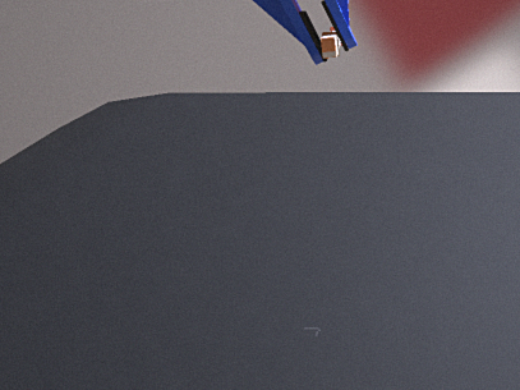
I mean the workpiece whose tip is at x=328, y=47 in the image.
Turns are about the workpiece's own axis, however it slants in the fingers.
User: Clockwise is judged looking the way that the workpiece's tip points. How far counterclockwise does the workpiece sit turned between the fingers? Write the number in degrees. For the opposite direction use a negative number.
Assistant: 20.2
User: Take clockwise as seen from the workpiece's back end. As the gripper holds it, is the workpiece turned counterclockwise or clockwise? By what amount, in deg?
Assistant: counterclockwise, 20.2 deg
